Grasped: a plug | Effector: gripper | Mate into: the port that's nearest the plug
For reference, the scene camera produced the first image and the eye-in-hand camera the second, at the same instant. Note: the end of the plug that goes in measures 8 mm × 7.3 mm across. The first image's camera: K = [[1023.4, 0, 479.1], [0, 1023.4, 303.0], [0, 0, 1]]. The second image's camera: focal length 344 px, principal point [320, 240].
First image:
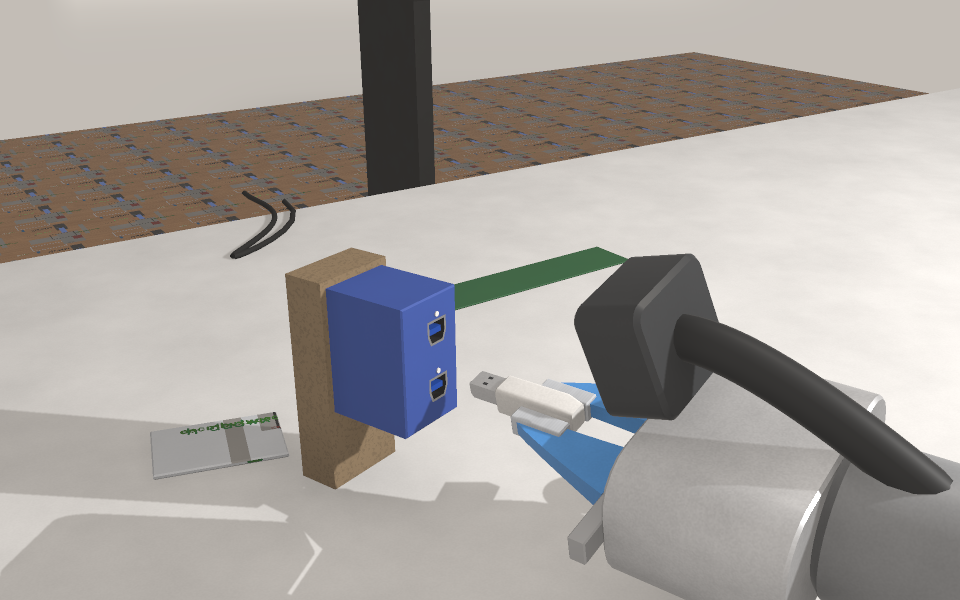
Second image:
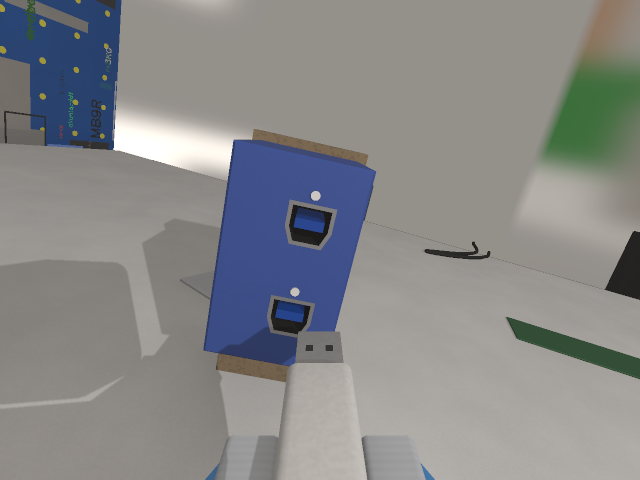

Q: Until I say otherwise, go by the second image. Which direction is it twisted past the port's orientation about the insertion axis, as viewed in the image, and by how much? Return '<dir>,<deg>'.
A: counterclockwise,12.4
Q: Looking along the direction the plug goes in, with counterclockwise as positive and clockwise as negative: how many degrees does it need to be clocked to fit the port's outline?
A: -12.4°
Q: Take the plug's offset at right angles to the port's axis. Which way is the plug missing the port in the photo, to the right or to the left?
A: It's missing it to the right.
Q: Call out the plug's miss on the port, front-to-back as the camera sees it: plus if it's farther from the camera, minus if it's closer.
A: -1 mm
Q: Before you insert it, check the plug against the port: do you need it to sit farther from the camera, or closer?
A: Farther
